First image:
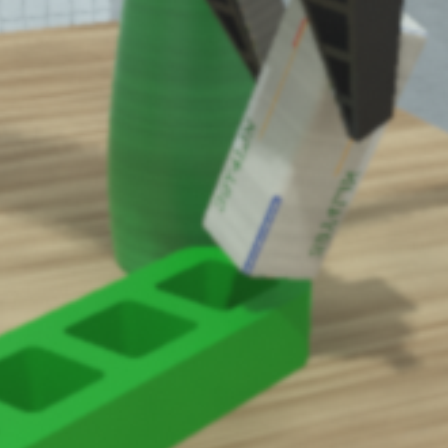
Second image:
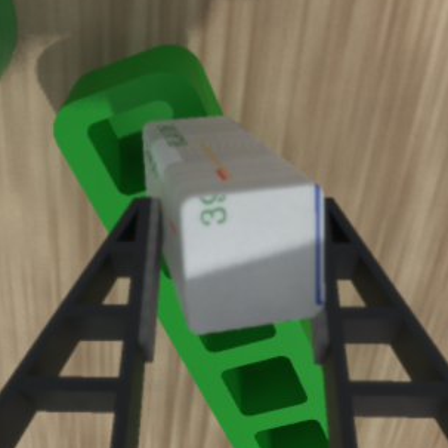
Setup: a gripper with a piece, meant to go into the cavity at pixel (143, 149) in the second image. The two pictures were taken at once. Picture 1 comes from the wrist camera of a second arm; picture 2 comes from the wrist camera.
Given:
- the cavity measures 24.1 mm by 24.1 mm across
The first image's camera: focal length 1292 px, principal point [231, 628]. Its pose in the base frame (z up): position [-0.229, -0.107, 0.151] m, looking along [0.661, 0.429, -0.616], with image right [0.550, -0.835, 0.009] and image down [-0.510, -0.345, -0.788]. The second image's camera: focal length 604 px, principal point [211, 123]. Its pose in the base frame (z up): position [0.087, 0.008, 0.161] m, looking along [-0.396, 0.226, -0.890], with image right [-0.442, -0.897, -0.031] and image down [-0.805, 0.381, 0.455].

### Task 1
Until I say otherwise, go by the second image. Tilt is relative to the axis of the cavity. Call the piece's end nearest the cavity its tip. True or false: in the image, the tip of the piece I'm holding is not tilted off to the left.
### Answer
False
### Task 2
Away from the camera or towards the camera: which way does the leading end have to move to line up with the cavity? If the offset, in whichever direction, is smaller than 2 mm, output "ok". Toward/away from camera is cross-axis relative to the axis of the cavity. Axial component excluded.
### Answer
Away
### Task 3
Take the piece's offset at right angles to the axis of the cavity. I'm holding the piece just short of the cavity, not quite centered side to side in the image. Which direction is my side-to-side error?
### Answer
Rightward.
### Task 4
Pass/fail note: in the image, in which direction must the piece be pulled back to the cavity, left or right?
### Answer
Left
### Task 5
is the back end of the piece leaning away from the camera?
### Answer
no
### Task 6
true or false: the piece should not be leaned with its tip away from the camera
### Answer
true
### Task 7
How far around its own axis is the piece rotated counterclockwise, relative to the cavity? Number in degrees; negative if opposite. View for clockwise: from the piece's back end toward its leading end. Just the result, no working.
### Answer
-21
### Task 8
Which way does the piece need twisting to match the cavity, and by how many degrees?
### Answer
Counterclockwise, 21°
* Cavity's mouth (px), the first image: [217, 284]
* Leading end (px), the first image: [259, 251]
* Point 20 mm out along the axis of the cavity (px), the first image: [217, 204]
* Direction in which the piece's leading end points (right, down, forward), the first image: [-0.36, 0.69, 0.63]
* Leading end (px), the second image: [189, 162]
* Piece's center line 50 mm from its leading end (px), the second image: [241, 238]
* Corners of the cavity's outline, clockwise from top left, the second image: [82, 126], [166, 97], [201, 172], [122, 198]
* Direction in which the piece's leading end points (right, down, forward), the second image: [-0.21, -0.19, 0.96]
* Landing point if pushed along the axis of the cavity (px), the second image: [192, 138]
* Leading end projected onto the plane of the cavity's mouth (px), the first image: [258, 300]
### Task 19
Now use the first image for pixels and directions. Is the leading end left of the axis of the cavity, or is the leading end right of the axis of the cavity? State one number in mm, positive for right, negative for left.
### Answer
10.1
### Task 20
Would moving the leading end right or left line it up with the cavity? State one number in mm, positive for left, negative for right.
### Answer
10.1
